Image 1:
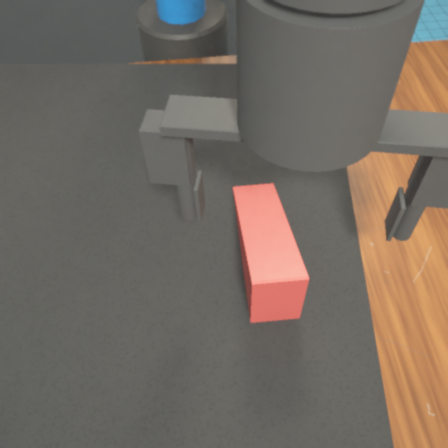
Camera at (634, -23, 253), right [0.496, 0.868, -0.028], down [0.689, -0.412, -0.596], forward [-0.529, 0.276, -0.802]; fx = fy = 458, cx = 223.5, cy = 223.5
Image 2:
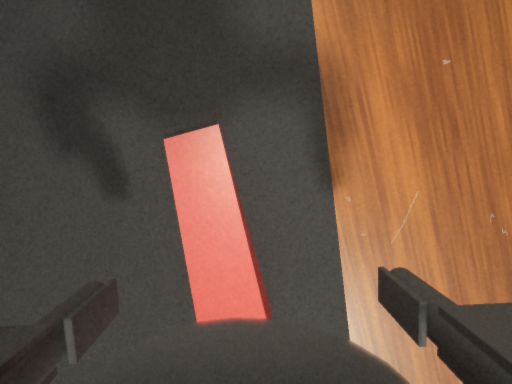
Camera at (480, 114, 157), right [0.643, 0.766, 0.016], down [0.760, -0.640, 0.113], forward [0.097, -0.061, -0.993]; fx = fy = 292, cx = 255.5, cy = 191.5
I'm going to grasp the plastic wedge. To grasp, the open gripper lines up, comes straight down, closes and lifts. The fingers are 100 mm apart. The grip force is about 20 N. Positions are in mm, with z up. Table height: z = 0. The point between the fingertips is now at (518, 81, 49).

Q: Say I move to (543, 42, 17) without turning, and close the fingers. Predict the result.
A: A finger catches its edge, and pushes it aside.
